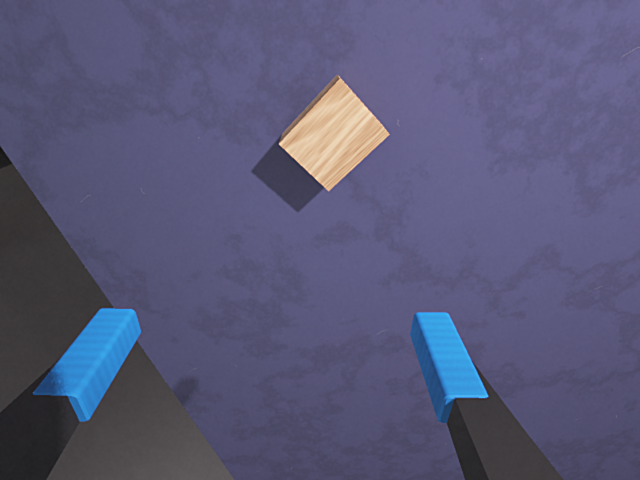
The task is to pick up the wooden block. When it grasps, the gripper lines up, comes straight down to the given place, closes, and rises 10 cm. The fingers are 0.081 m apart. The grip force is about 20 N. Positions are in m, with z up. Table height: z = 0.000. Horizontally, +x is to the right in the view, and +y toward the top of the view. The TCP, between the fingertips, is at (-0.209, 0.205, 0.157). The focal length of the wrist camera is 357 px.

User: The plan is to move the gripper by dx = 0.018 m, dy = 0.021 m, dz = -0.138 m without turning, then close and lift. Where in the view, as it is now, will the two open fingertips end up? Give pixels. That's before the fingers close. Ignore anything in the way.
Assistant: (258, 137) and (392, 141)

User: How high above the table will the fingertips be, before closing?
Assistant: 0.018 m

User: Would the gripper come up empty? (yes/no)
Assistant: no
